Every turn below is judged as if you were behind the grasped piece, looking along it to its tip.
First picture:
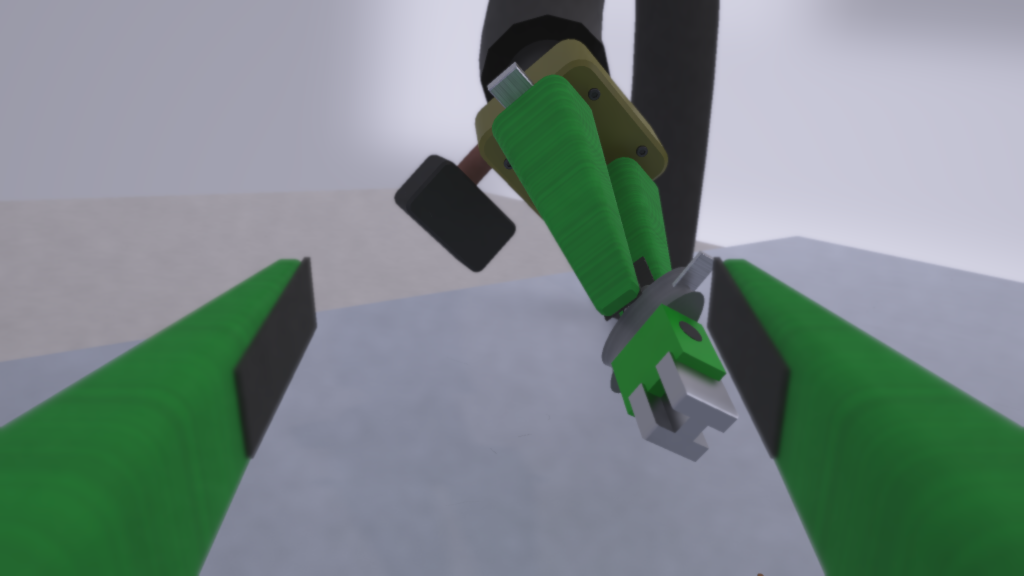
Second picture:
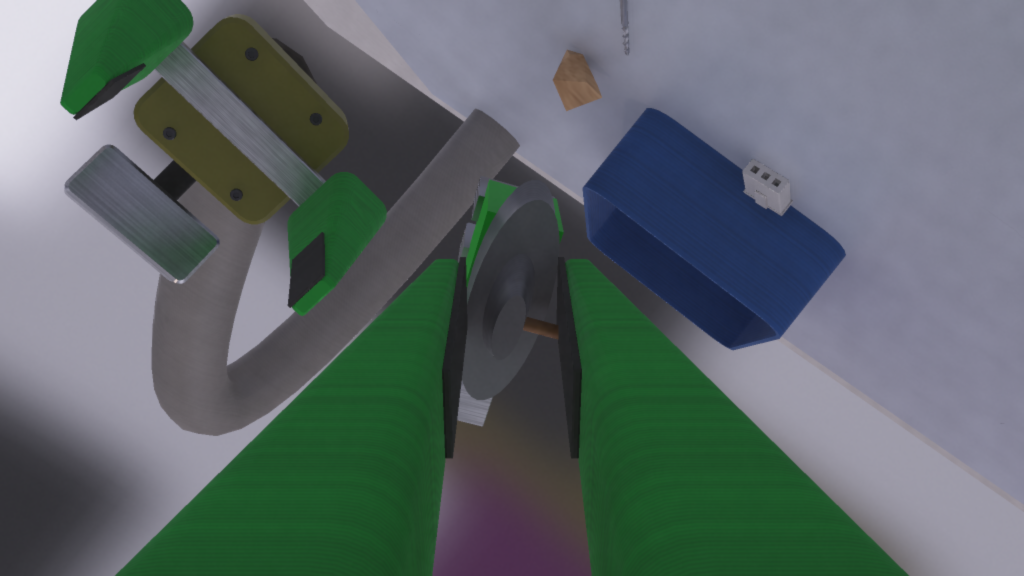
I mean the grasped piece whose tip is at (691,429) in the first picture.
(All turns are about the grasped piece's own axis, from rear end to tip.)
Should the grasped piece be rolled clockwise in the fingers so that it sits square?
No

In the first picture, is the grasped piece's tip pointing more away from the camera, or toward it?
Toward
